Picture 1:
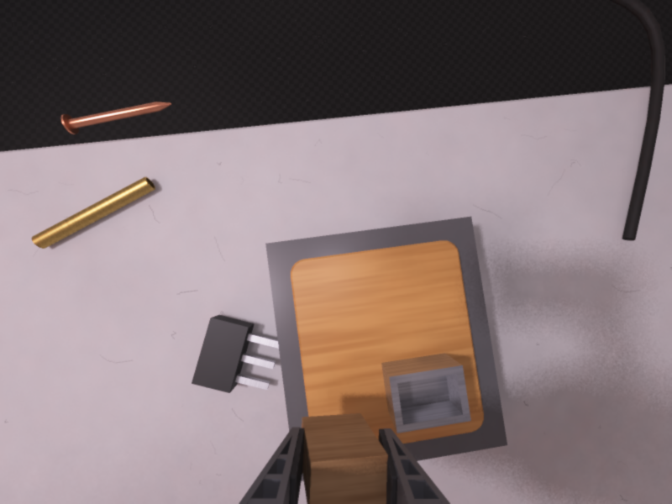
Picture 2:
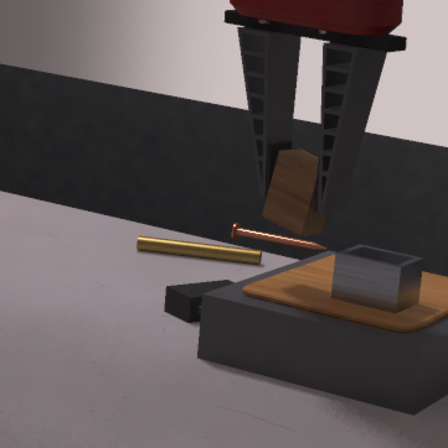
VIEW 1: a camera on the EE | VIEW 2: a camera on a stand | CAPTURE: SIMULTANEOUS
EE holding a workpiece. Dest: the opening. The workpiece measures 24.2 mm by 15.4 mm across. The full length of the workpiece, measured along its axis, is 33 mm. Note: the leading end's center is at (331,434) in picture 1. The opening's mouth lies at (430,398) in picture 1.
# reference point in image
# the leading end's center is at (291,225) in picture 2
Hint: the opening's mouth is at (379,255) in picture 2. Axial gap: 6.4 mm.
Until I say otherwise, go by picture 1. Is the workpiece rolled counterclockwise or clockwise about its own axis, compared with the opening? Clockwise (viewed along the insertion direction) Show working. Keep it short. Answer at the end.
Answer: Across its leading end, its midline runs from (301,437) to (360,432)
Matched to the opening, that would run from (301,442) to (359,427)
So it's rolled about 10° clockwise
Answer: Clockwise
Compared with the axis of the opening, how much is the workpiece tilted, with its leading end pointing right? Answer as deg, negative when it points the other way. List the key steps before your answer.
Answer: Leading end at (331,434)
30 mm back along its center line: (348,480)
If it were straight, that would be at (331,484)
The difference has a component of 17.2 px right
At about 3.28 px/mm, that's 17.2 / 3.28 = 5.2 mm
Its tail end leans asin(5.2 / 30) = 10° that way, so its leading end points left
Answer: -10
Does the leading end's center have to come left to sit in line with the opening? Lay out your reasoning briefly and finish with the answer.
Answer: Leading end at (331,434), opening at (430,398)
Gap along the axis ≈ 6.4 mm
Pushed straight in, it lands at (331,426)
Its miss has a component of 102.6 px left
Scale that way ≈ 2.34 px/mm
Offset = 102.6 / 2.34 = 43.8 mm
Answer: No
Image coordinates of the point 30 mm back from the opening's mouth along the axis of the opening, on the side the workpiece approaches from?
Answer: (458,434)
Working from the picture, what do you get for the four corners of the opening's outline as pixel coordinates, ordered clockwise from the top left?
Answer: (397,383), (456,373), (462,414), (403,424)
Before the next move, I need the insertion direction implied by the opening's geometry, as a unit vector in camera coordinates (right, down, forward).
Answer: [-0.05, 0.05, 1.00]
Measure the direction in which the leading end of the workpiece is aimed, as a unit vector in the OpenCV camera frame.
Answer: [-0.22, 0.08, 0.97]
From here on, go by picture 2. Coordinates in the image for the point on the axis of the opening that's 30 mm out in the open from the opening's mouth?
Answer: (387,190)
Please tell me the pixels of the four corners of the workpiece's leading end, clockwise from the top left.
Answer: (261,216), (283,213), (321,233), (300,236)
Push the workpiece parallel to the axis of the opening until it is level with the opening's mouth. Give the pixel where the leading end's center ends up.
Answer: (290,238)
